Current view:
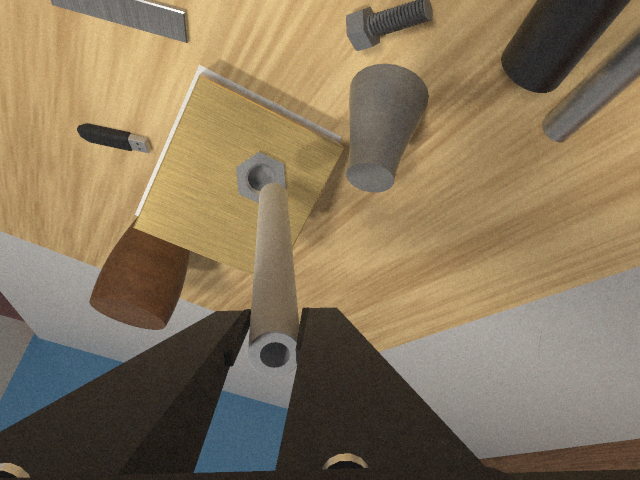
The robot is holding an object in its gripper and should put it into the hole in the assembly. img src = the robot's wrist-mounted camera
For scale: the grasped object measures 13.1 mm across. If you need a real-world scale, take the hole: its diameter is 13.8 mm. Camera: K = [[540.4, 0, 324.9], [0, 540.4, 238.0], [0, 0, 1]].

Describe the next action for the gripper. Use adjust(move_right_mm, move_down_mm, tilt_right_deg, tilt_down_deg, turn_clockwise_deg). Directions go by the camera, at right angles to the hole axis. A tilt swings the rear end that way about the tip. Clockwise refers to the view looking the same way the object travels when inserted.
adjust(-4.0, -0.4, 4, -2, 0)
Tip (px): (273, 196)
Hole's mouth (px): (261, 179)
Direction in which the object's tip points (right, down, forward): [-0.09, -0.36, 0.93]
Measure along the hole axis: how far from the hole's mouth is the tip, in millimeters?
Hard to tell from nearly end-on: probably 17 to 47 mm. A look from the side would help.
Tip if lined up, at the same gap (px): (265, 195)
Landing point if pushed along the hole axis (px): (268, 179)
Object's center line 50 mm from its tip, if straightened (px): (282, 230)
